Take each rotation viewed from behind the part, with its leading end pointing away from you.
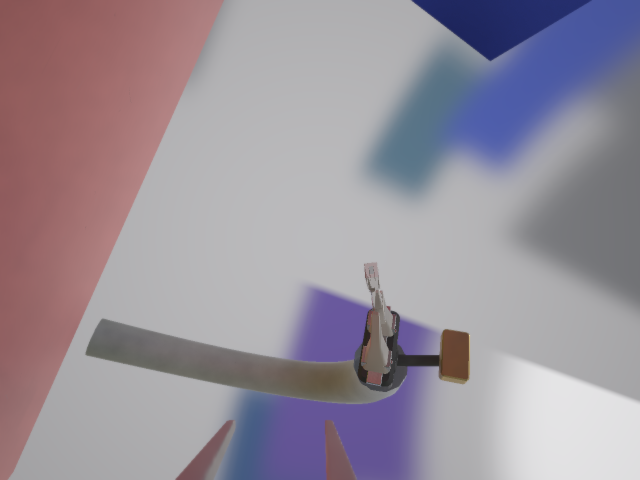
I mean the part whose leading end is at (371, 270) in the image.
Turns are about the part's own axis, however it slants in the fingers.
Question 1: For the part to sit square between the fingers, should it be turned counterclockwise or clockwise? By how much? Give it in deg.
Counterclockwise, 13.5 degrees
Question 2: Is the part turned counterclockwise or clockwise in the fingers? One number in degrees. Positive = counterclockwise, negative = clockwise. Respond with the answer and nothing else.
-13.5
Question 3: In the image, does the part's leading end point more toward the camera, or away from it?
Toward
